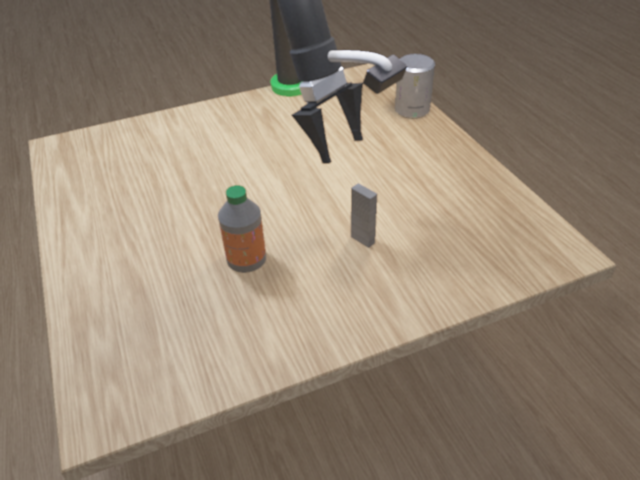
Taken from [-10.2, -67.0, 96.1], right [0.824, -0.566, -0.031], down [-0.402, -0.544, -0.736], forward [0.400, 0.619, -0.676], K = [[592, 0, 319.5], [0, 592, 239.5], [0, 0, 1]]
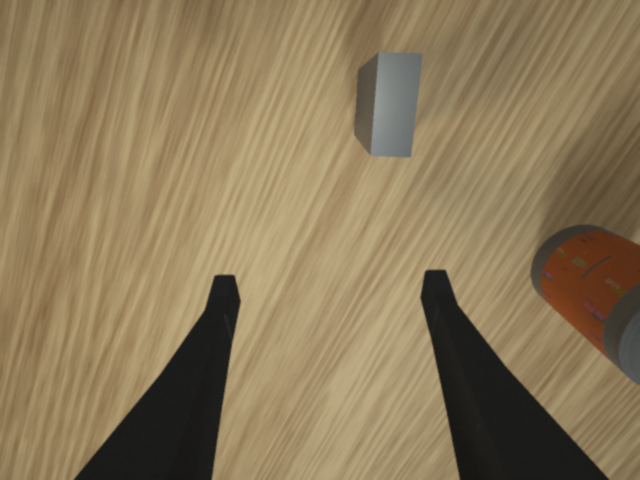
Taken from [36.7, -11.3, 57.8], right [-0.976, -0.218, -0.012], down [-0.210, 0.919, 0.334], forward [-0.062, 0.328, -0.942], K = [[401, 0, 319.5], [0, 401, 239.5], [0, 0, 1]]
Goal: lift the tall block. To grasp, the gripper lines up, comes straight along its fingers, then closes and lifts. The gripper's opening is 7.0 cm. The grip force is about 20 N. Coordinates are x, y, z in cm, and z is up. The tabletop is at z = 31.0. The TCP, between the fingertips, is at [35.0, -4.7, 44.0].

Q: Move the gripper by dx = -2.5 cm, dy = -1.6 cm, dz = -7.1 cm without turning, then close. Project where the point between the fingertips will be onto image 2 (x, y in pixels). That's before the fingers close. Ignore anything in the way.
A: [381, 210]

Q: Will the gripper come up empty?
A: Yes

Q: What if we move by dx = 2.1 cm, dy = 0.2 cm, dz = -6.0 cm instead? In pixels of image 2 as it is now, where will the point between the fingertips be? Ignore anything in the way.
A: [288, 230]

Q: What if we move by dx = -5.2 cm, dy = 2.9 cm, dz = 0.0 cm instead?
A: [437, 373]

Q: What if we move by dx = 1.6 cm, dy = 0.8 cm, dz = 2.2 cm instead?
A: [278, 325]

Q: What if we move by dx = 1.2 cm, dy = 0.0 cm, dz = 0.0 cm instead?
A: [298, 279]

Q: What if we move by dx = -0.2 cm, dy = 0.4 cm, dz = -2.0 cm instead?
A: [331, 276]

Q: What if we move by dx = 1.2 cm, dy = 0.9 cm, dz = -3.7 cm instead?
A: [300, 263]

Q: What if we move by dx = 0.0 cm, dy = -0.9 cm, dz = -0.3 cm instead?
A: [335, 261]
